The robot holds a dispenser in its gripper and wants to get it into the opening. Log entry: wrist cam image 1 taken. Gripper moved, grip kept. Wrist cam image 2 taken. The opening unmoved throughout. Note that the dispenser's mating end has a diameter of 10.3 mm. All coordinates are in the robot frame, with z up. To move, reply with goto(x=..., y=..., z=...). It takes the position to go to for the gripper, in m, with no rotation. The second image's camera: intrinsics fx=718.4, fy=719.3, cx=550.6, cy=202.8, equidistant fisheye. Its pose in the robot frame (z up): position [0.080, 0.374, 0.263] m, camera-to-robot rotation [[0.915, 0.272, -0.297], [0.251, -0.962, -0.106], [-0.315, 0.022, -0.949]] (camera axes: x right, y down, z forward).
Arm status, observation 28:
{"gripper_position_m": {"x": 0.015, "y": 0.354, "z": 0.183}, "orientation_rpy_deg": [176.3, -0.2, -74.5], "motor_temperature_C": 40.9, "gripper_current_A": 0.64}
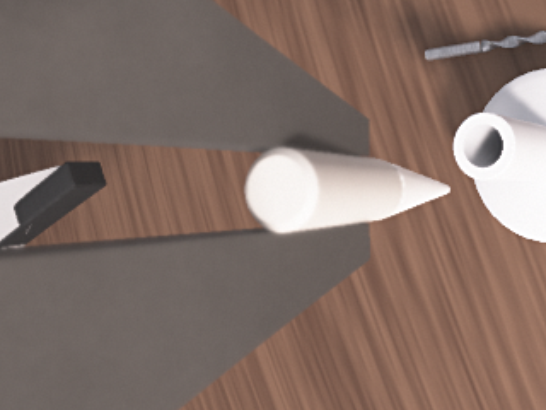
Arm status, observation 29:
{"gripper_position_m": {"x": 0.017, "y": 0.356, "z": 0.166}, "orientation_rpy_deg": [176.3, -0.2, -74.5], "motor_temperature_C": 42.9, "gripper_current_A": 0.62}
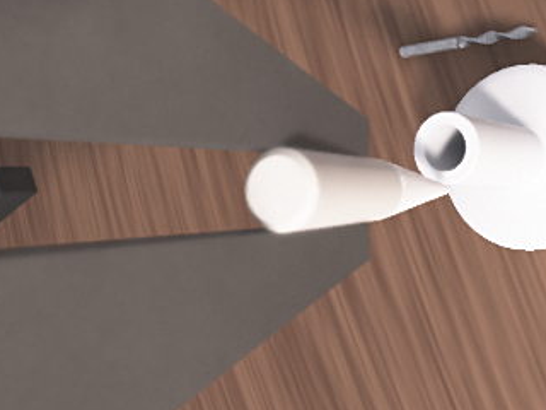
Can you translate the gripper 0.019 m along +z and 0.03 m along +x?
goto(x=0.047, y=0.356, z=0.185)
